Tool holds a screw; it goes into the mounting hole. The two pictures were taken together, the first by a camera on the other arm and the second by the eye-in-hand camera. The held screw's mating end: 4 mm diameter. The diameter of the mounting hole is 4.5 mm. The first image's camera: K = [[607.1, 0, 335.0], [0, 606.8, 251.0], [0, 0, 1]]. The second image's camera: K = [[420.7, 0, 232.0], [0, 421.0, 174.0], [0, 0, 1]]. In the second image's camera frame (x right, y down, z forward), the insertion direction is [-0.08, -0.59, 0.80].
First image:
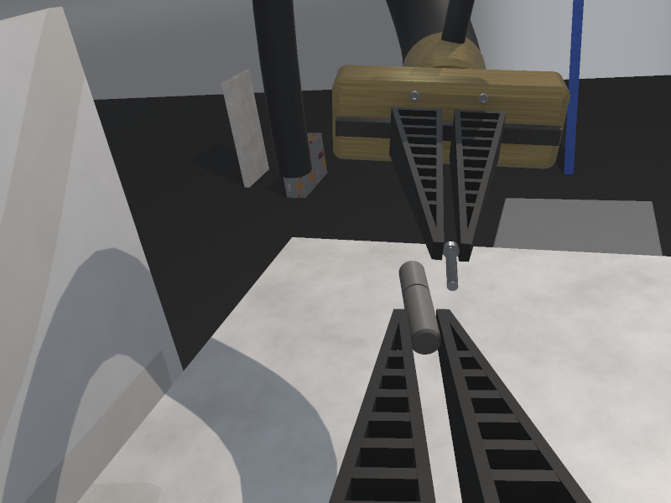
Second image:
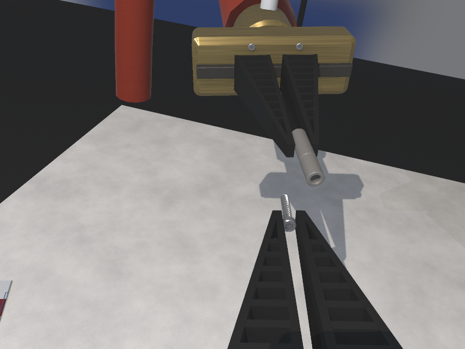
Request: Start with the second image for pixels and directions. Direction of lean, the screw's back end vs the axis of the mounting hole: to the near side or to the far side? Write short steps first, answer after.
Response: If it were straight, the screw would be seen about 41° from end-on
It's seen about 31° from end-on
Its back end leans 41 - 31 = 10° to the near side, so its tip points to the far side
Answer: near side
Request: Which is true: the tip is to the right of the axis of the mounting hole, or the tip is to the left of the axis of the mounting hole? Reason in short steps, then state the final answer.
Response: Tip at (284, 197), mounting hole at (315, 179)
Gap along the axis ≈ 2.8 mm
Pushed straight in, it lands at (283, 193)
Its miss has a component of 35.2 px left
Scale that way ≈ 2.14 px/mm
Offset = 35.2 / 2.14 = 16.4 mm
Answer: left
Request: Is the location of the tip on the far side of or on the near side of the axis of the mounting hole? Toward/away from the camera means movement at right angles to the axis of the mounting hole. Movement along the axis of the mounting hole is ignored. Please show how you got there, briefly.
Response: The second image: tip at (284, 197), mounting hole at (315, 179)
The first image: tip at (452, 286), mounting hole at (411, 271)
Let g be the gap along the axis, d the offset away from the second image's camera, and s the offset to the right in the second image
s ≈ -16.5 mm
In the second image it looks 2.6 mm out along the axis: 0.64 g + 0.76 d + 0.05 s = 2.6
In the first image it looks -7.9 mm out along the axis: 0.49 g - 0.73 d + 0.47 s = -7.9
Solving: g = 2.8 mm, d = 2.1 mm
Answer: far side
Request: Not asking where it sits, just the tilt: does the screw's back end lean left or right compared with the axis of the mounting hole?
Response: left
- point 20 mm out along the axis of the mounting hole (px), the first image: (406, 245)
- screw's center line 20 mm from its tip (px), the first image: (450, 253)
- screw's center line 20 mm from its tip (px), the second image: (288, 221)
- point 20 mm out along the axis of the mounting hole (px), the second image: (327, 207)
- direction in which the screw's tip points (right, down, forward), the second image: [0.03, -0.46, 0.88]
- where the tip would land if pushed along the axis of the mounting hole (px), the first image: (453, 291)
